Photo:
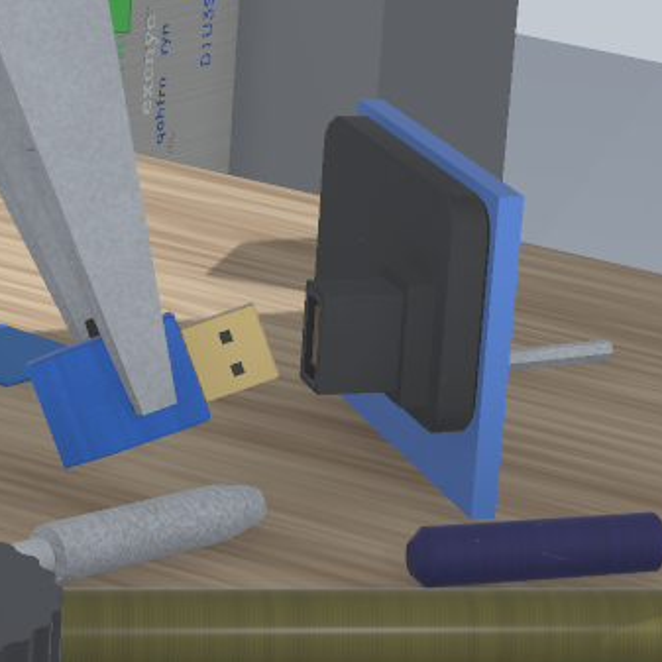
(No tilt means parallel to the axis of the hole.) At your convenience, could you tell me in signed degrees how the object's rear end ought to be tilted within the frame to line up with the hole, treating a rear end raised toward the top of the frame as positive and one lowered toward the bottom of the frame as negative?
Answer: +17°
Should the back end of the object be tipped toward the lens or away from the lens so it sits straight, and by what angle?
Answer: Toward the lens, 18°
